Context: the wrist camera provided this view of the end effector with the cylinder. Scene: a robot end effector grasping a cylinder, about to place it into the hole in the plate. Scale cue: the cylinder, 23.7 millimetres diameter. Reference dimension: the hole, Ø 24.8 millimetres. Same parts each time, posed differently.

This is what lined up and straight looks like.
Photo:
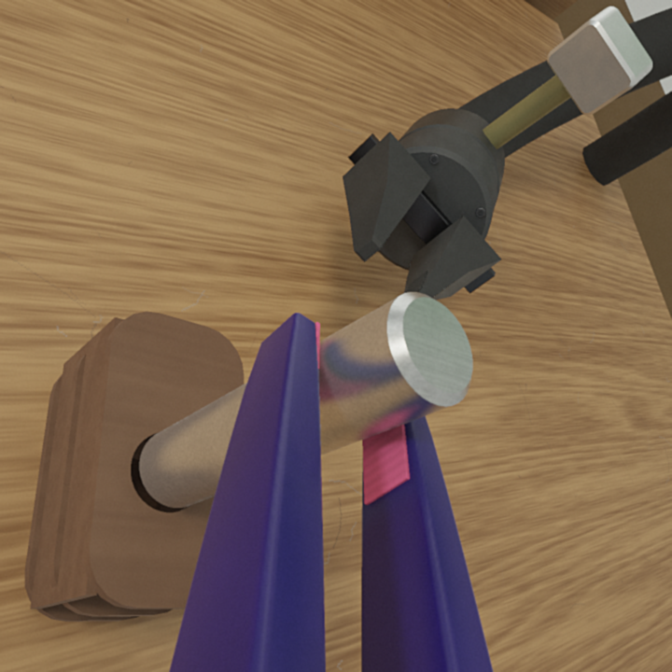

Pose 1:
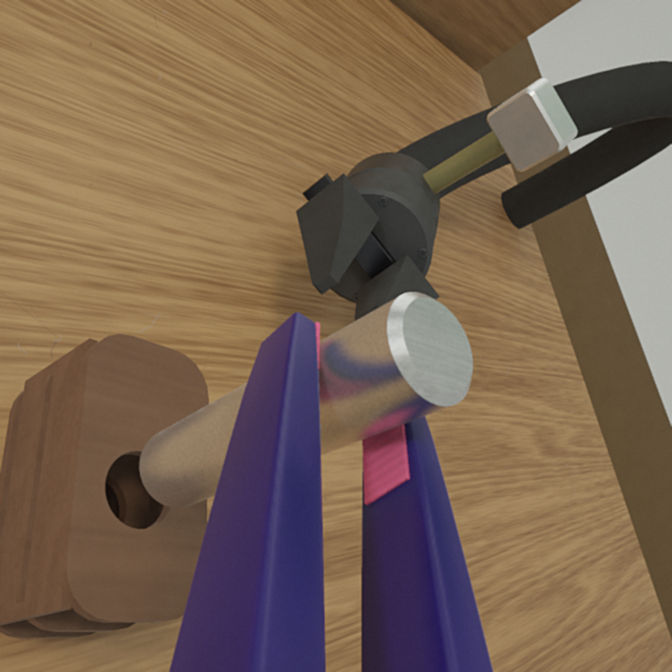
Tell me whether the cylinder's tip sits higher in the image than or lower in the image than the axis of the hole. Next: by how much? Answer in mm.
2.0 mm higher
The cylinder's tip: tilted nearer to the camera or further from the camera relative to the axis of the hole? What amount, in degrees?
8° further
